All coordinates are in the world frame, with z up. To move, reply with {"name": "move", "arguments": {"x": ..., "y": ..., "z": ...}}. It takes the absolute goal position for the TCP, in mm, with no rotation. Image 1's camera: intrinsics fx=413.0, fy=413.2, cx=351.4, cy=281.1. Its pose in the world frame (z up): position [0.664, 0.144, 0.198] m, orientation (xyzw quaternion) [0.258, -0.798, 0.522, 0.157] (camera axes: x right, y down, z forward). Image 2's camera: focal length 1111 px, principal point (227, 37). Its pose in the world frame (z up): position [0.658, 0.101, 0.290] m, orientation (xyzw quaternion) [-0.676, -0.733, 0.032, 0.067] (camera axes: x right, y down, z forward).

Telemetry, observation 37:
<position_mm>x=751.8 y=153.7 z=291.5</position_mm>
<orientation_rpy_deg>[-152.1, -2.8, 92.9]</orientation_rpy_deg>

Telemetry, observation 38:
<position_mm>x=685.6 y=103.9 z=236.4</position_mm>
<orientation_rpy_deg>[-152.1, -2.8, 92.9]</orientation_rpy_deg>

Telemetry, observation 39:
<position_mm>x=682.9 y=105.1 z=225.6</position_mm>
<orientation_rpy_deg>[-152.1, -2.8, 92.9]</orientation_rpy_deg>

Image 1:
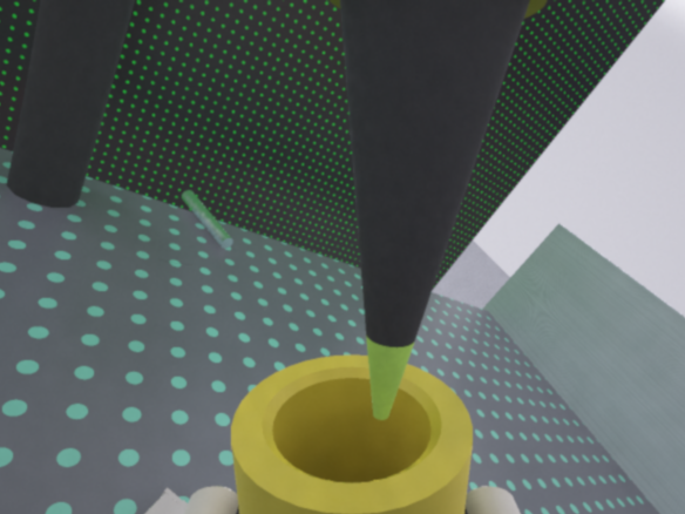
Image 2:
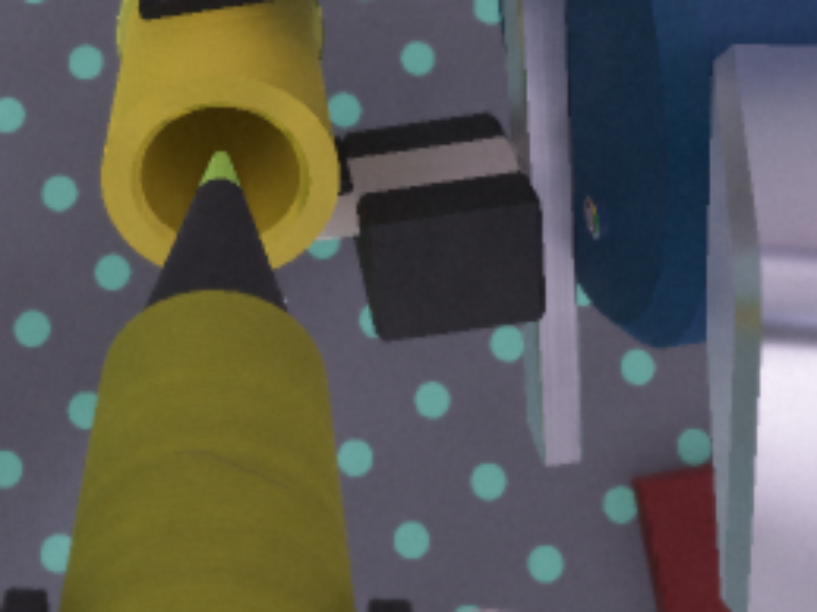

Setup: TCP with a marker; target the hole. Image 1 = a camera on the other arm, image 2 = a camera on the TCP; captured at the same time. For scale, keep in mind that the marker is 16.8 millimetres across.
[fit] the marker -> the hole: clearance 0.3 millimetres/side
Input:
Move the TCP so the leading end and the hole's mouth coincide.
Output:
{"name": "move", "arguments": {"x": 685.5, "y": 105.3, "z": 223.7}}

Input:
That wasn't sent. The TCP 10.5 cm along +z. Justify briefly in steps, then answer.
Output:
Now at x=682.9 y=105.1 z=225.6
Move by x=0.0 y=0.0 z=105.0
x: 682.9 + 0.0 = 682.9
y: 105.1 + 0.0 = 105.1
z: 225.6 + 105.0 = 330.6
Answer: {"name": "move", "arguments": {"x": 682.9, "y": 105.1, "z": 330.6}}

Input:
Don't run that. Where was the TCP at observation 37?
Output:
x=751.8 y=153.7 z=291.5

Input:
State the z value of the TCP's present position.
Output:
225.6 mm
